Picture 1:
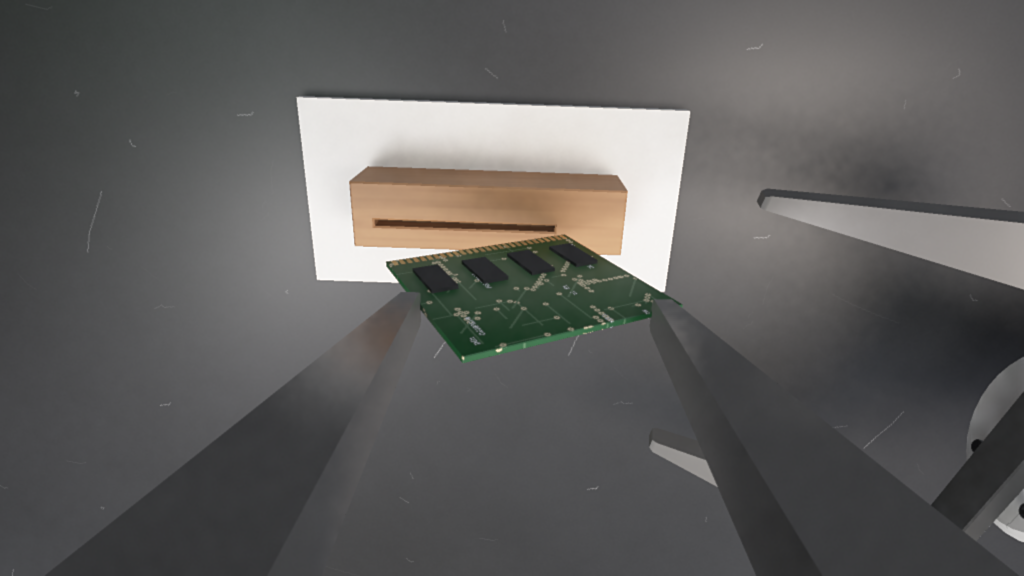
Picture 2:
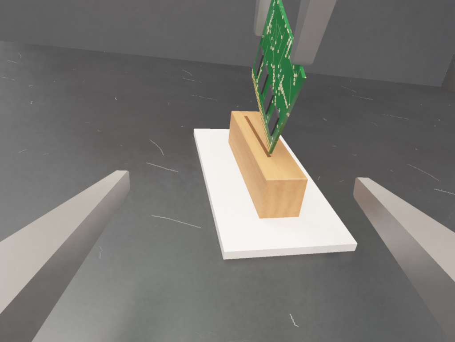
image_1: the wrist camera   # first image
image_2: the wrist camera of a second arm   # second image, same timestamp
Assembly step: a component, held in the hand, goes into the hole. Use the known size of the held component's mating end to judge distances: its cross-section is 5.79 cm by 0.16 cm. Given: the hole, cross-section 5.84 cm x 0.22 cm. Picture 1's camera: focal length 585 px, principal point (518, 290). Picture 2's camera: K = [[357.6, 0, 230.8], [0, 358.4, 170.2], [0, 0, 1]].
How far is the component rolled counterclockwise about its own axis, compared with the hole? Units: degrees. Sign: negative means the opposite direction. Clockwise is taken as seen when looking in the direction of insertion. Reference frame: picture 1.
0

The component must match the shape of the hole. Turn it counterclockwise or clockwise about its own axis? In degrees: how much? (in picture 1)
0°

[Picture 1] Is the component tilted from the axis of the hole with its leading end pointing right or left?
Left

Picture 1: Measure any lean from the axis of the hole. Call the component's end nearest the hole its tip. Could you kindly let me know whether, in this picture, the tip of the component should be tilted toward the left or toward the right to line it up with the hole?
The tip should be tilted toward the right.
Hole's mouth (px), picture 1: (464, 226)
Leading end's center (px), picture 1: (481, 249)
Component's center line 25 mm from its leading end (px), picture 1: (520, 280)
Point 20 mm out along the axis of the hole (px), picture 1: (457, 246)
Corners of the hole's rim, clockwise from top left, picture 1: (375, 219), (553, 226), (553, 232), (375, 226)
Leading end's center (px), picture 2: (260, 111)
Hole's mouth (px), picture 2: (256, 133)
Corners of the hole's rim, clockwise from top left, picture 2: (244, 115), (247, 115), (271, 156), (267, 156)
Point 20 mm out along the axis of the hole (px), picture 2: (261, 102)
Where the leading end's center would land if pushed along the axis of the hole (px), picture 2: (256, 138)
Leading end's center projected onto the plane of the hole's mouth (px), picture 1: (485, 231)

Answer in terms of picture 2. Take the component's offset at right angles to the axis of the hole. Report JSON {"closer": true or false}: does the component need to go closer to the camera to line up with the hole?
{"closer": false}
